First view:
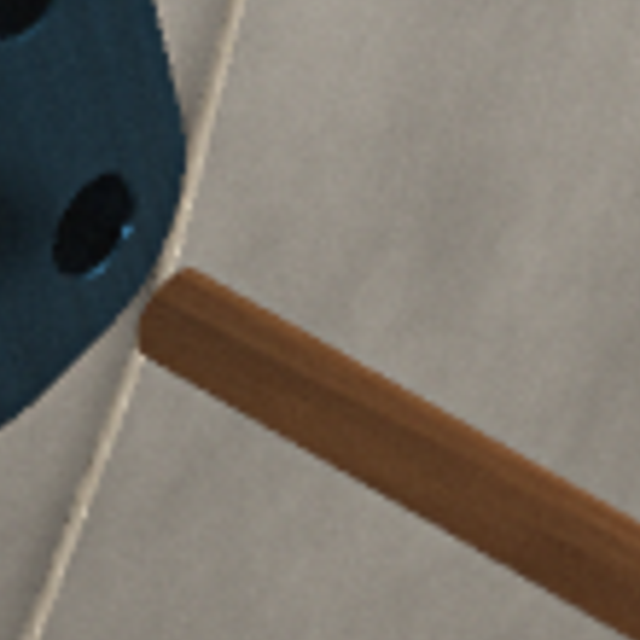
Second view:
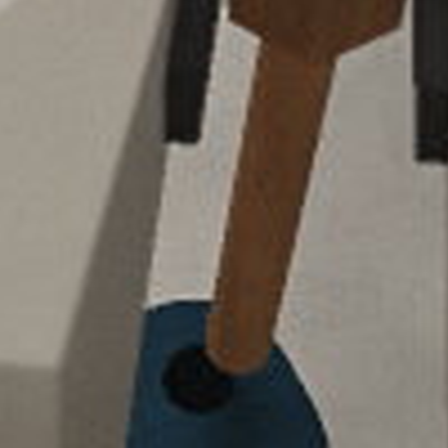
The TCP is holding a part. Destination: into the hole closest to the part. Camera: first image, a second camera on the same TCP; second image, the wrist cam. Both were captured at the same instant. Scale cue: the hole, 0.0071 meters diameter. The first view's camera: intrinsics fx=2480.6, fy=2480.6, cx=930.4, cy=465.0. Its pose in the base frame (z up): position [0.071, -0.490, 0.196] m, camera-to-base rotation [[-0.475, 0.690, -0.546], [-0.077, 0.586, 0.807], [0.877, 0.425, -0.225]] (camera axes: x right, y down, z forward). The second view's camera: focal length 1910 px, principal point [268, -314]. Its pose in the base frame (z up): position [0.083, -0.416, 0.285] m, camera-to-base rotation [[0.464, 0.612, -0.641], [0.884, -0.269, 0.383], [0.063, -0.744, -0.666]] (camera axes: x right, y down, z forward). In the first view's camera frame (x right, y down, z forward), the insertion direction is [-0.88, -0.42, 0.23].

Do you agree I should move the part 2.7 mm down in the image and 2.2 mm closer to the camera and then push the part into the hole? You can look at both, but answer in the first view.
No. That move goes the wrong way. Tilt the part's back end 3° up in the image, pivoting on its tip. Move the part 2.7 mm up in the image and 2.2 mm closer to the camera. Then push it straight in.
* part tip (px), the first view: [170, 313]
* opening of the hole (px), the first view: [95, 227]
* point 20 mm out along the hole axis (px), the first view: [355, 358]
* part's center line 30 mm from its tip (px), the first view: [560, 537]
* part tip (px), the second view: [238, 343]
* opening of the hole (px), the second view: [200, 377]
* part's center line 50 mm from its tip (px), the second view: [303, 26]
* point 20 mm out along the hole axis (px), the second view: [208, 269]
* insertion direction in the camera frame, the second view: [-0.06, 0.74, 0.67]
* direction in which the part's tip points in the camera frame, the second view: [-0.11, 0.74, 0.67]
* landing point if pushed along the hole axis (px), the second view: [234, 375]
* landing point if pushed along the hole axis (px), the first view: [92, 273]
